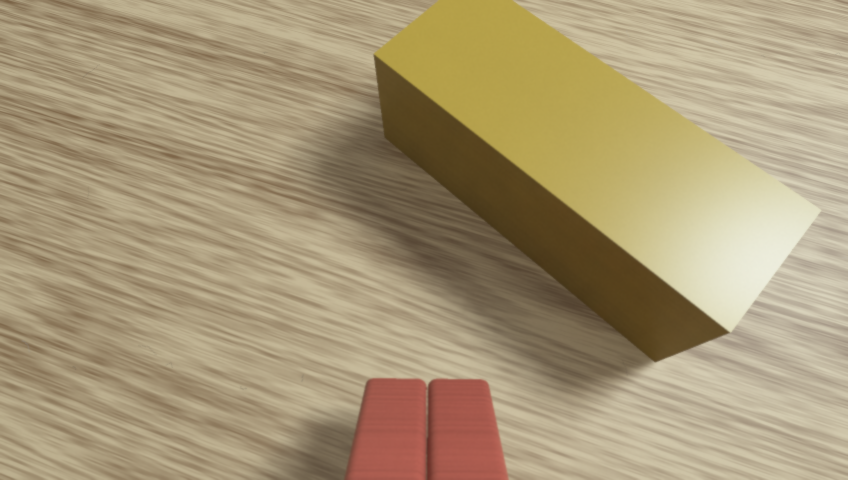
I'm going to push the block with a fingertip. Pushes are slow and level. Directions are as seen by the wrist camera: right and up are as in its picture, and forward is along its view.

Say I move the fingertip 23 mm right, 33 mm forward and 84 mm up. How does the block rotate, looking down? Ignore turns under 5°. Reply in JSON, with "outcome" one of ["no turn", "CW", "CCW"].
{"outcome": "CW"}

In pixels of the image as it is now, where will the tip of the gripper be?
[504, 91]

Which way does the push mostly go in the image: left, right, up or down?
up
